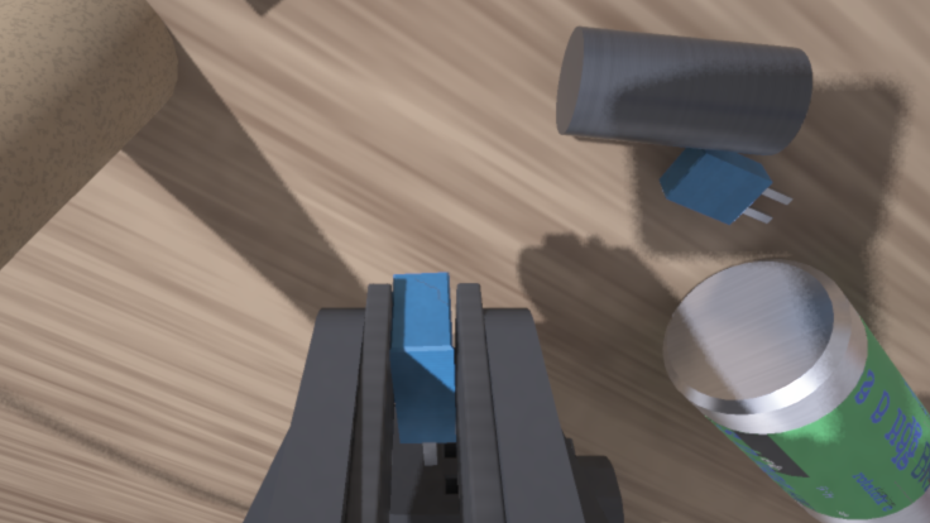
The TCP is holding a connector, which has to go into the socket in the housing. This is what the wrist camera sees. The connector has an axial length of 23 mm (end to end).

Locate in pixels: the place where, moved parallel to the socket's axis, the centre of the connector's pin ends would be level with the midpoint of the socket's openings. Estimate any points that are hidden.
(430, 467)

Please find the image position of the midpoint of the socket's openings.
(453, 466)

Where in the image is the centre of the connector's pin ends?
(430, 441)

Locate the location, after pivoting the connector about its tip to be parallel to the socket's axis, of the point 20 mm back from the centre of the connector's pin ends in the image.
(431, 327)

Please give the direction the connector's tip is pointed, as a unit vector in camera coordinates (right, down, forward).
[0.06, 0.78, 0.62]

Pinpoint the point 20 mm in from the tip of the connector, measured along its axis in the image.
(422, 327)

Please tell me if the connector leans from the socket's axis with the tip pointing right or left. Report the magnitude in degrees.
right, 3°

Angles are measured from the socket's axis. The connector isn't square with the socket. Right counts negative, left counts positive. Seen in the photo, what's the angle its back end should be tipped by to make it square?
-3°
